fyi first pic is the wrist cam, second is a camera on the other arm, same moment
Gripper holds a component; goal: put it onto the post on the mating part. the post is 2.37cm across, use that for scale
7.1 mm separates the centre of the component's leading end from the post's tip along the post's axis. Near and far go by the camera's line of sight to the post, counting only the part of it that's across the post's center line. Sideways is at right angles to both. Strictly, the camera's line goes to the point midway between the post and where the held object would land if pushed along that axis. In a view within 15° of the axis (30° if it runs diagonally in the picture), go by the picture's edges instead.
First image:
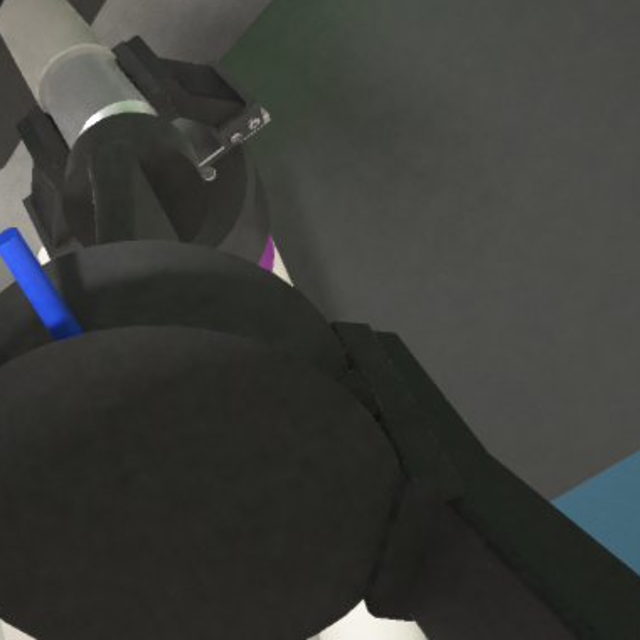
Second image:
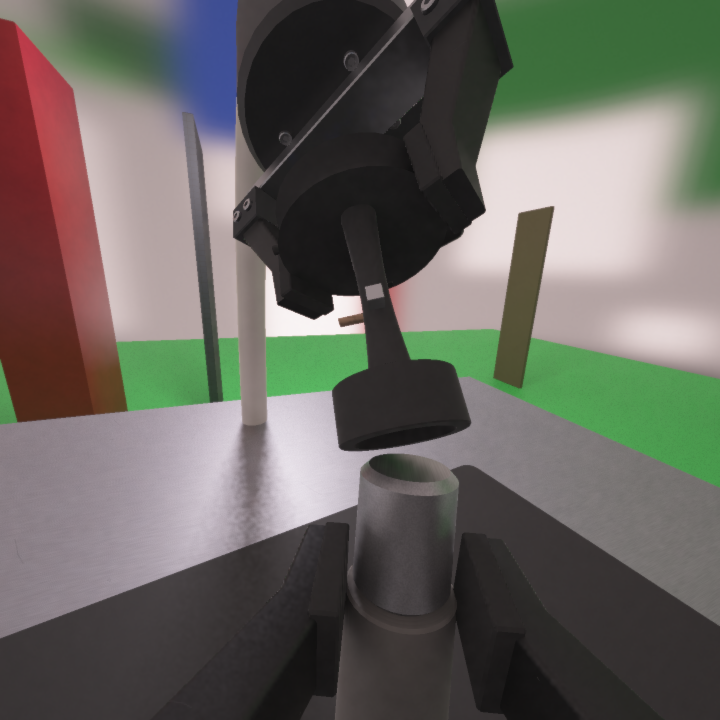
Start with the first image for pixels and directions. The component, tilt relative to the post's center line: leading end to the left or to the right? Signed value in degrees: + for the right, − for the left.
15
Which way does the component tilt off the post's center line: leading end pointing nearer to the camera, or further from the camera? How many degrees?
23° further
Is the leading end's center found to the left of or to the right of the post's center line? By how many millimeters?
1.7 mm left
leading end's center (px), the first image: [132, 171]
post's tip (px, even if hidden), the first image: [122, 144]
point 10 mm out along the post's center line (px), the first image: [140, 170]
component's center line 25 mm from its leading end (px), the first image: [137, 238]
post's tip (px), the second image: [409, 466]
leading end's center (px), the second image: [404, 438]
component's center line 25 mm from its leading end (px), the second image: [384, 345]
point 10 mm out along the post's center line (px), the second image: [412, 425]
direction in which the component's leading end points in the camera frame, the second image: [0.16, 0.91, -0.39]
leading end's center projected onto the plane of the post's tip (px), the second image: [402, 467]
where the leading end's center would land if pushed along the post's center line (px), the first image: [119, 153]
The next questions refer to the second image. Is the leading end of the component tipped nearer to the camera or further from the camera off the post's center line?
nearer
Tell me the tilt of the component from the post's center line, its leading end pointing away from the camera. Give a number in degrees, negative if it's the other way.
-21
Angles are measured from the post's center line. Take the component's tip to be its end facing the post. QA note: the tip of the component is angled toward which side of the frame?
Right
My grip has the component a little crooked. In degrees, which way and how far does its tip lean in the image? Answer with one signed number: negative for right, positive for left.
-17°
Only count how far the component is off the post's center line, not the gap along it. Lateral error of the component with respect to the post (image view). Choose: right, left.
Left
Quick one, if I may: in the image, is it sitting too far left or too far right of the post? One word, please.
left
